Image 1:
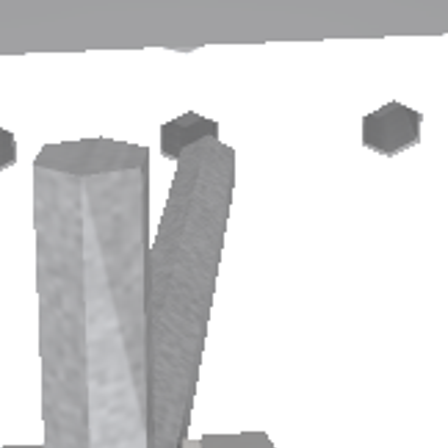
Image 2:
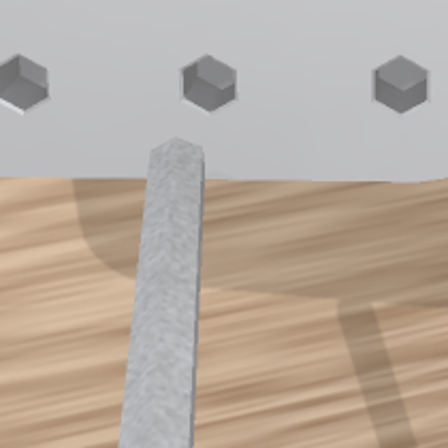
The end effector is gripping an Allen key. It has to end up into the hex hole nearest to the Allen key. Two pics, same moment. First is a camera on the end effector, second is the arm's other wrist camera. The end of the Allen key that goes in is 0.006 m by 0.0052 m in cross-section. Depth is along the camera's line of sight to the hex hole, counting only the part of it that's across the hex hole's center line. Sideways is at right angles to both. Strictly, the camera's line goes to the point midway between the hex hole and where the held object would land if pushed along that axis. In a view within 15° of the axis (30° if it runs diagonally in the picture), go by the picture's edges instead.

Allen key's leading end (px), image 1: (209, 162)
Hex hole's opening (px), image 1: (189, 139)
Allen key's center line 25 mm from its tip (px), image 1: (184, 265)
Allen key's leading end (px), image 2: (177, 158)
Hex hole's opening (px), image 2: (208, 85)
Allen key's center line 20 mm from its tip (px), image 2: (166, 310)
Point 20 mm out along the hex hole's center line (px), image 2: (163, 164)
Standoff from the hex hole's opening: 1.00 cm
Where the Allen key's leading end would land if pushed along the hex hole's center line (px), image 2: (198, 119)
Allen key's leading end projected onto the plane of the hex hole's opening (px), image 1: (201, 106)

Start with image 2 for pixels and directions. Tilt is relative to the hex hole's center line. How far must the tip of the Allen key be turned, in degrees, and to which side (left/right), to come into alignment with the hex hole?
16 degrees, right

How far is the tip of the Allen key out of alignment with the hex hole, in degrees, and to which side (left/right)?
16 degrees, left

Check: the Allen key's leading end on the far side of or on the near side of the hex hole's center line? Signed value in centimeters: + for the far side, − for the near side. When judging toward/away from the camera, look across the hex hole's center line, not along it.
0.40

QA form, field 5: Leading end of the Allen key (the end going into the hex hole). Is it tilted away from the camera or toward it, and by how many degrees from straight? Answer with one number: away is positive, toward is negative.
-9°

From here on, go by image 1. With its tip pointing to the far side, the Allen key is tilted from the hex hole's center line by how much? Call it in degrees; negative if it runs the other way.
17

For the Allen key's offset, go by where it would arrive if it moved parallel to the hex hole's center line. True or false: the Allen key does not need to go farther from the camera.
False

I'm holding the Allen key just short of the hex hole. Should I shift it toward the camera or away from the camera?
I should shift it away from the camera.
